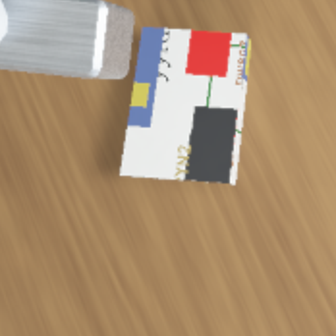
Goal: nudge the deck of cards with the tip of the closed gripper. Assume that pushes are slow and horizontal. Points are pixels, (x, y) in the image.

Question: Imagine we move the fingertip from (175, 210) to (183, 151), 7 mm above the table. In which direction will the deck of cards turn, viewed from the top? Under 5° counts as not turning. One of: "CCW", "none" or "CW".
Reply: none
